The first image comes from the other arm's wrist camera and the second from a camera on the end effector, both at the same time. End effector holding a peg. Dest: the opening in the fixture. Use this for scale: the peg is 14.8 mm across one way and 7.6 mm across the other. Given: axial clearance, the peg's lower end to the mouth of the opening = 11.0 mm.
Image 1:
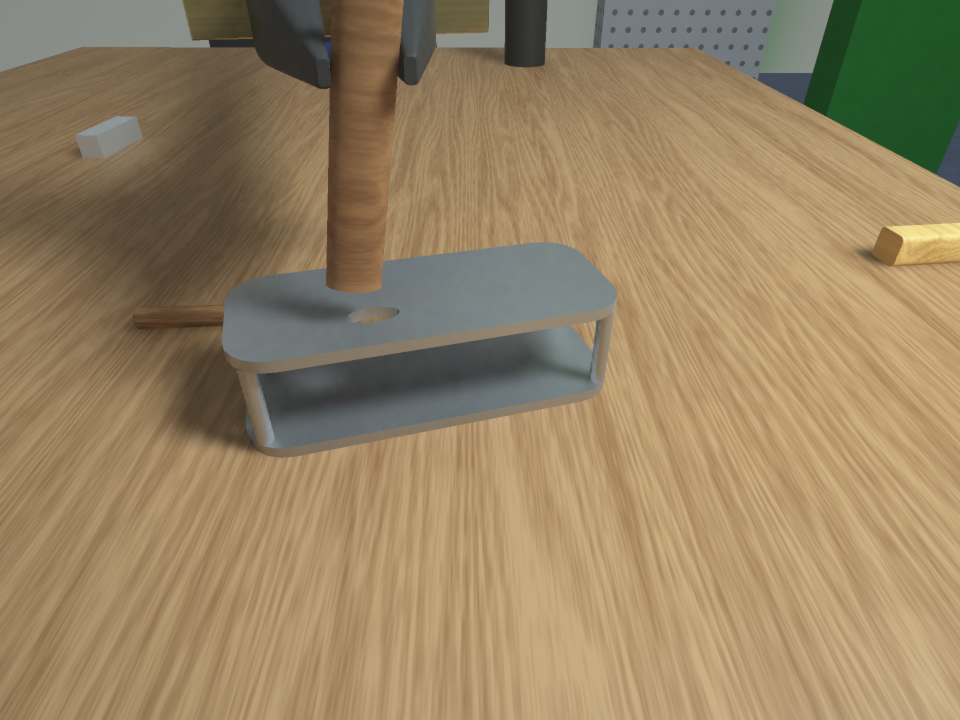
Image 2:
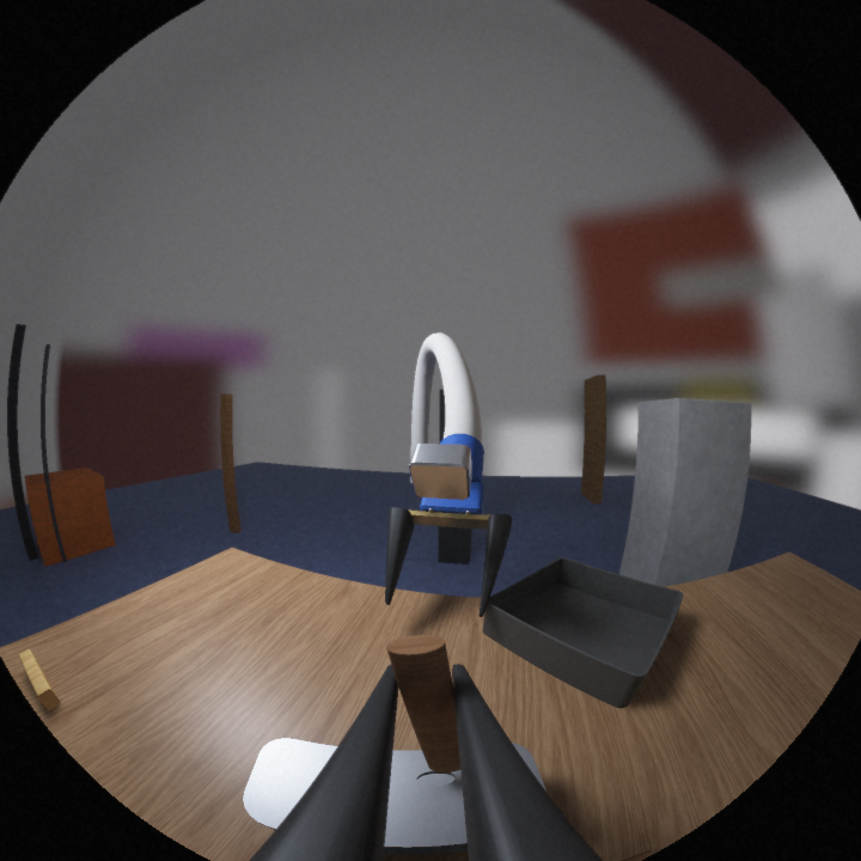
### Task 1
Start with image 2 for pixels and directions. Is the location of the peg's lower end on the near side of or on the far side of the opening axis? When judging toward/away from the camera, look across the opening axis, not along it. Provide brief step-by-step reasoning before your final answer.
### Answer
Image 2: lower end at (448, 765), opening at (436, 778)
Image 1: lower end at (354, 285), opening at (372, 314)
Let g be the gap along the axis, d the offset away from image 2's camera, and s the offset to the right in image 2
s ≈ 3.9 mm
In image 2 it looks 6.3 mm out along the axis: 0.36 g + 0.93 d - 0.03 s = 6.3
In image 1 it looks 8.4 mm out along the axis: 0.86 g - 0.51 d + 0.04 s = 8.4
Solving: g = 11.1 mm, d = 2.6 mm
Answer: far side

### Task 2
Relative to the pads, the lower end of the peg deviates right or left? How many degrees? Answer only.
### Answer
9 degrees right

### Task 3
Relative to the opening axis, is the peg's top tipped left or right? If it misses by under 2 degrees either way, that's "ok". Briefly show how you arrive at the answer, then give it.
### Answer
Lower end at (448, 765)
50 mm back along its center line: (428, 698)
If it were straight, that would be at (456, 701)
The difference has a component of 27.7 px left
At about 3.56 px/mm, that's 27.7 / 3.56 = 7.8 mm
Its top leans asin(7.8 / 50) = 9° that way, so its lower end points right
Answer: left
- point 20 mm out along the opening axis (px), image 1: (365, 250)
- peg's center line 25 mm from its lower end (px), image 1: (358, 197)
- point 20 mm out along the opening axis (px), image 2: (437, 761)
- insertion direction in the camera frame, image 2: [0.00, 1.00, 0.04]
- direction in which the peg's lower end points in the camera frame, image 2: [0.15, 0.99, 0.00]
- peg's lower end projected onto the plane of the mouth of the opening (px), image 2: (446, 774)
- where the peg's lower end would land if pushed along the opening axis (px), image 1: (358, 320)

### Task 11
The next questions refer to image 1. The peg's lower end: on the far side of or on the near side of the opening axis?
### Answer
near side

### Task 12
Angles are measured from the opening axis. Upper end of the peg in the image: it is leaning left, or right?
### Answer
right

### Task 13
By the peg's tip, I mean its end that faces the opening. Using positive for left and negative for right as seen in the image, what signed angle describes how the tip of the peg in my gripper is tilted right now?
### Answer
9°
